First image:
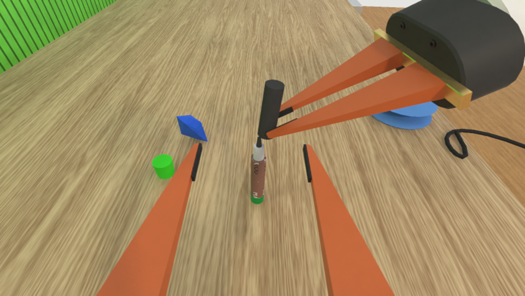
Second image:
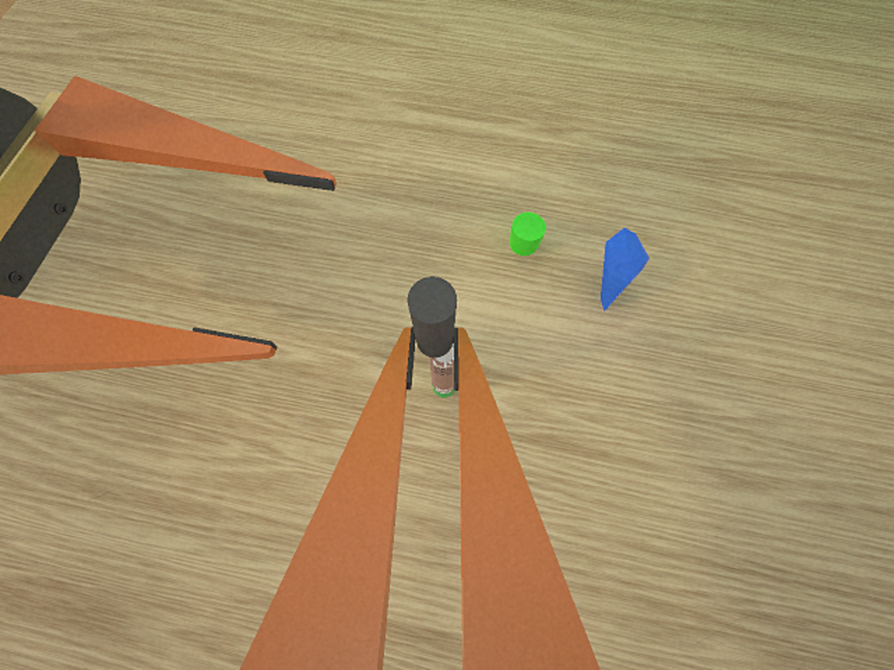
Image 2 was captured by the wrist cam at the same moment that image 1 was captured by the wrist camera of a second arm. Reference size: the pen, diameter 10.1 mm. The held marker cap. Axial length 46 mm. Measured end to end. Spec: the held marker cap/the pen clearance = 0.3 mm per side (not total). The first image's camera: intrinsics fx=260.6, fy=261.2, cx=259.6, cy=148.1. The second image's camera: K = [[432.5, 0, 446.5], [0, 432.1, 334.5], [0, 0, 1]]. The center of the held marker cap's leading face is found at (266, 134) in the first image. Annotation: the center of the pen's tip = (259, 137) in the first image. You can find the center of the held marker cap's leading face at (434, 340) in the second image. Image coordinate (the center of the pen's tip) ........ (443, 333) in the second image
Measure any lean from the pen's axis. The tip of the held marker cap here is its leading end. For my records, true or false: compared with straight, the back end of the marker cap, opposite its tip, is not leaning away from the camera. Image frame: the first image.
False

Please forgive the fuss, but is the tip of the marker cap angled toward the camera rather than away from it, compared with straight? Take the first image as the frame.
Yes

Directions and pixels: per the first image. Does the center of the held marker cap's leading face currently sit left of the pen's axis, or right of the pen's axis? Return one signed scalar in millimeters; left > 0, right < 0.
-5.6

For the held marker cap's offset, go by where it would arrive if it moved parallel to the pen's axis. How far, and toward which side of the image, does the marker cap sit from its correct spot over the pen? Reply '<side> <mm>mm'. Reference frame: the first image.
right 5.6mm

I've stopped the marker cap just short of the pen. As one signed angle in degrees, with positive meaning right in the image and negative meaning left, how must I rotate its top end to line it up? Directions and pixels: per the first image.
-5.3°

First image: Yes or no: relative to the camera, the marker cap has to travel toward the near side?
No

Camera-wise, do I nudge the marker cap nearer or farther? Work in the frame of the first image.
farther
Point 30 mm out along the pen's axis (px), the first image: (260, 108)
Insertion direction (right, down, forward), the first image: [-0.03, 0.73, 0.68]
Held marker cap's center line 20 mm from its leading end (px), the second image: (433, 325)
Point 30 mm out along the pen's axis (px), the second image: (443, 301)
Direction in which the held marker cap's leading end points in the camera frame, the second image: [-0.01, 0.27, 0.96]
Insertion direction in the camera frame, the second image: [0.00, 0.36, 0.93]
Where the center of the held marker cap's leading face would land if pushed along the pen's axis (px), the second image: (435, 345)
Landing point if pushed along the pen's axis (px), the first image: (265, 139)
